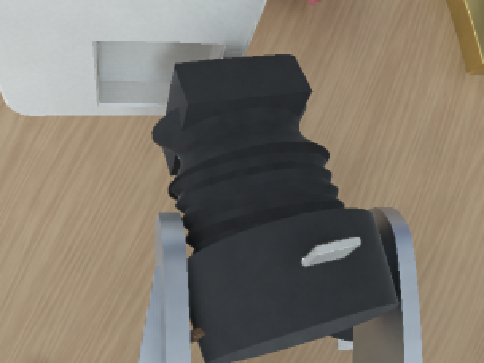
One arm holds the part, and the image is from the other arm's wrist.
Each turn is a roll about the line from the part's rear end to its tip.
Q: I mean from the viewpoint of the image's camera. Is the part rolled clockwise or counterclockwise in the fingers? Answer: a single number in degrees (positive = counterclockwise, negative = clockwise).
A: -3
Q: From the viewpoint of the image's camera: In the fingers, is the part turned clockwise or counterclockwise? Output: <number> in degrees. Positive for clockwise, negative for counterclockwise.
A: 3
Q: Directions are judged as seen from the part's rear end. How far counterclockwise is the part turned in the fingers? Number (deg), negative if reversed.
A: -3
